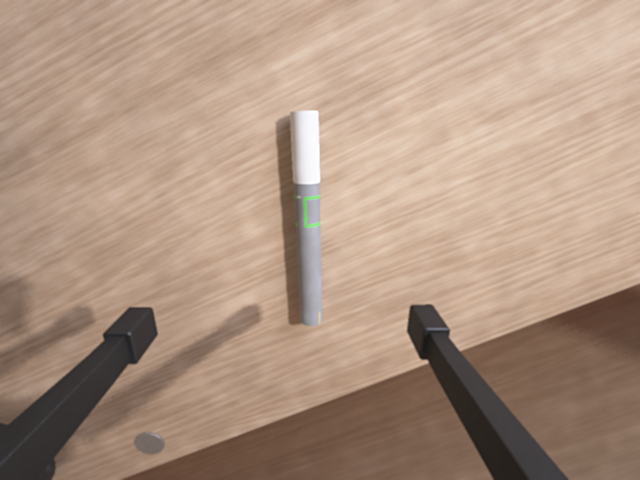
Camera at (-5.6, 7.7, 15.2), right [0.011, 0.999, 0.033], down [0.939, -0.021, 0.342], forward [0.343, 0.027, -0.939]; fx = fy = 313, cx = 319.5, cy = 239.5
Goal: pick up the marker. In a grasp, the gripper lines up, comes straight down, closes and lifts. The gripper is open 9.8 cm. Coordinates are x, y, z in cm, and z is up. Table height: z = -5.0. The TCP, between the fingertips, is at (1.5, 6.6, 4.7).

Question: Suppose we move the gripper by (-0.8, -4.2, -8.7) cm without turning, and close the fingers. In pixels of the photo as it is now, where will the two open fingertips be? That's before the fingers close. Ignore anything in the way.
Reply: (150, 231) and (304, 231)

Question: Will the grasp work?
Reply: No.

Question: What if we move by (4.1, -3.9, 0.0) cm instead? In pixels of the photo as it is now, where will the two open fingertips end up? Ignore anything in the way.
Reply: (81, 405) and (311, 400)

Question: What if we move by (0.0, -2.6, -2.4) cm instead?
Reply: (121, 292) and (337, 290)

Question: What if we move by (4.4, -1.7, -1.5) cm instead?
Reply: (152, 381) and (357, 378)

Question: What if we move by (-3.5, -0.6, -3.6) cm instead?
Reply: (164, 209) and (379, 209)

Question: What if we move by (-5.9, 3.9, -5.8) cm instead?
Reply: (266, 149) and (460, 151)

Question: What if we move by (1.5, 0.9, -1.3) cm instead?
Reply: (196, 332) and (415, 329)

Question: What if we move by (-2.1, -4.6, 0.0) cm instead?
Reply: (16, 275) and (290, 273)
